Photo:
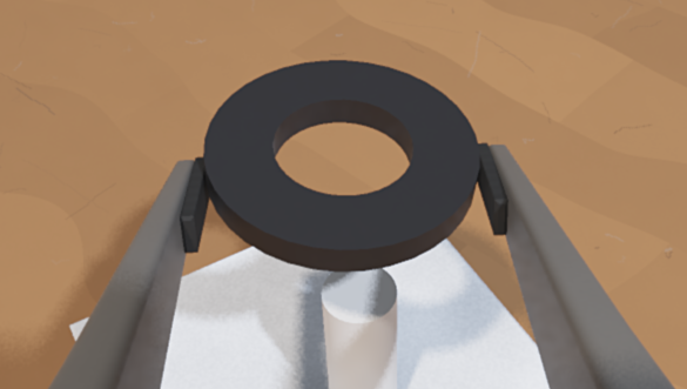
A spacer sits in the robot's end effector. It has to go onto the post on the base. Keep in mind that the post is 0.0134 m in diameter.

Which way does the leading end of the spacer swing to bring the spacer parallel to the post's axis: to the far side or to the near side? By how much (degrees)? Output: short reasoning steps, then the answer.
Leading end at (342, 168)
10 mm back along its center line: (345, 119)
If it were straight, that would be at (340, 119)
The difference has a component of 0.0 px to the near side
At about 4.58 px/mm, that's 0.0 / 4.58 = 0.0 mm
Its upper end leans asin(0.0 / 10) = 0° that way
Final answer: 0 deg
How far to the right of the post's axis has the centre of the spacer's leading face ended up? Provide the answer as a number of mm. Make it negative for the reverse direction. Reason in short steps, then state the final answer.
Leading end at (342, 168), post at (359, 291)
Gap along the axis ≈ 31.3 mm
Pushed straight on, it lands at (348, 296)
Its miss has a component of 10.8 px left
Scale that way ≈ 5.72 px/mm
Offset = 10.8 / 5.72 = 1.9 mm
Final answer: -1.9
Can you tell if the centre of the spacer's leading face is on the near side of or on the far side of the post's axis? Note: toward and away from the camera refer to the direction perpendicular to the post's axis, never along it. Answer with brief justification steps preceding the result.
Leading end at (342, 168), post at (359, 291)
Gap along the axis ≈ 31.3 mm
Pushed straight on, it lands at (348, 296)
Its miss has a component of 3.4 px to the near side
Scale that way ≈ 4.58 px/mm
Offset = 3.4 / 4.58 = 0.7 mm
Final answer: Near side
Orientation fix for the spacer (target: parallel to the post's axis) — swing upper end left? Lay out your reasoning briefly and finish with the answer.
Leading end at (342, 168)
10 mm back along its center line: (345, 119)
If it were straight, that would be at (340, 119)
The difference has a component of 5.1 px right
At about 6.92 px/mm, that's 5.1 / 6.92 = 0.7 mm
Its upper end leans asin(0.7 / 10) = 4° that way, so its leading end points left
Final answer: Yes
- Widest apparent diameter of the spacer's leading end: 270 px
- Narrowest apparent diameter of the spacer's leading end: 189 px
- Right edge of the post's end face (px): (397, 289)
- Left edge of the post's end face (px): (321, 294)
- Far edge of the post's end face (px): (358, 262)
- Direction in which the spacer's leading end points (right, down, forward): [-0.09, 0.74, 0.67]
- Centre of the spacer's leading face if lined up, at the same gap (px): (354, 164)
